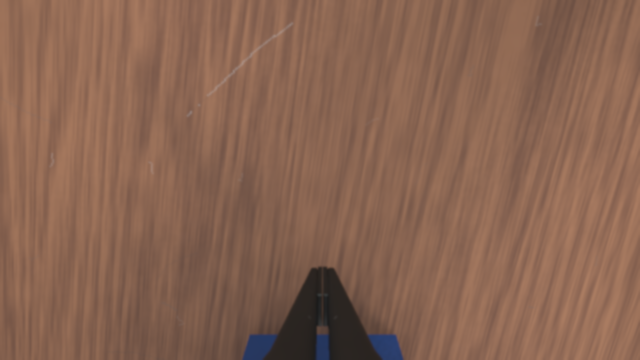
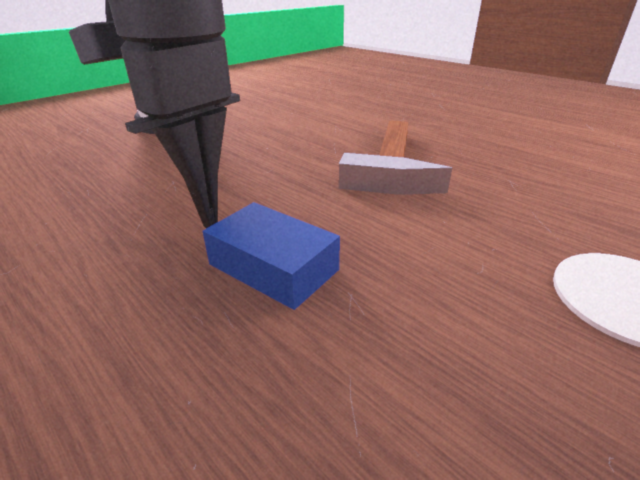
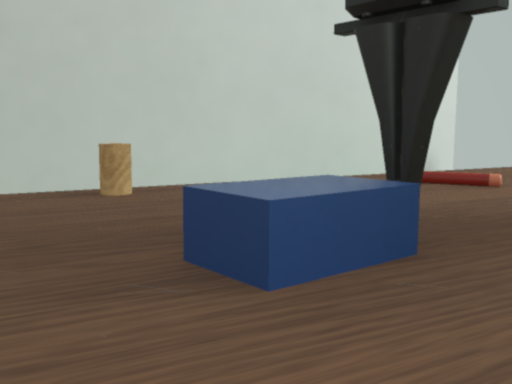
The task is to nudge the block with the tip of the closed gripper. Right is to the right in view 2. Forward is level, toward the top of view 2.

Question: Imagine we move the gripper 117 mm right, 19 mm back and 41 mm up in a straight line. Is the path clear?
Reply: No
